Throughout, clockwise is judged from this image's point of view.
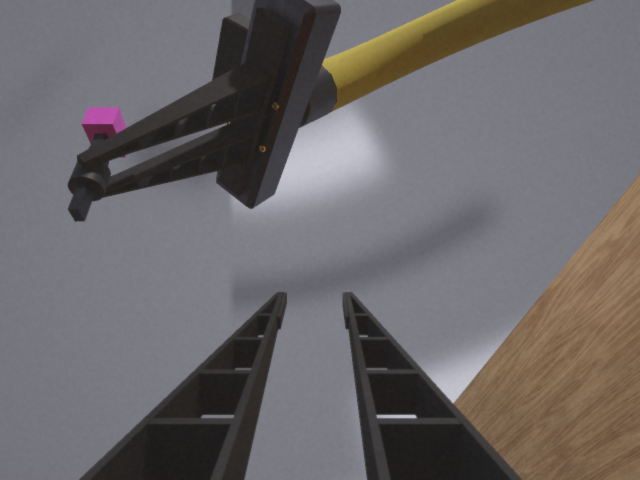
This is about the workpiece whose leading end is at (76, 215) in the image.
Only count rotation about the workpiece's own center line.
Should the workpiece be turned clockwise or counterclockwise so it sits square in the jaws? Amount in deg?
clockwise, 16.3°
